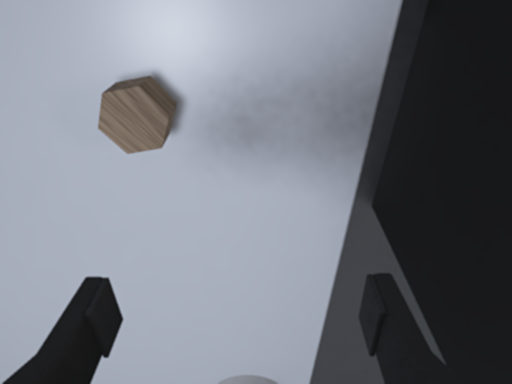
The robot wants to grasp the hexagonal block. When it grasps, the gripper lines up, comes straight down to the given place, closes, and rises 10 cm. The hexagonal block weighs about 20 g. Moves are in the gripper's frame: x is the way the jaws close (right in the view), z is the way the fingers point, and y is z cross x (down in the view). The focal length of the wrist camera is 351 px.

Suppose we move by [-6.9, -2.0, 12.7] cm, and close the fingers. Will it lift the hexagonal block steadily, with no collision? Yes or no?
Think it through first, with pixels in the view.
Open fingertips: [71, 125] and [211, 123]
Their height above the table: 1.2 cm
Way in: clear.
The fingers overlap it by 1.2 cm from their tips.
Width at the pads: 4.5 cm
Once gripped, the pads press on it head-on.
Weight: about 20 g
Center of mass: [138, 115], 0.6 cm horizontally from the middle of where it's gripped
The pads can hold that.
Answer: Yes

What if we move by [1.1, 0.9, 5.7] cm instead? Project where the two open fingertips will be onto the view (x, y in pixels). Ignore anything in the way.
[179, 224] and [354, 222]

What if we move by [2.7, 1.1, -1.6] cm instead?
[185, 353] and [447, 351]

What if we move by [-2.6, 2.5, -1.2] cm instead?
[54, 366] and [291, 364]

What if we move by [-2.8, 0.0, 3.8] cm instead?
[86, 234] and [281, 232]
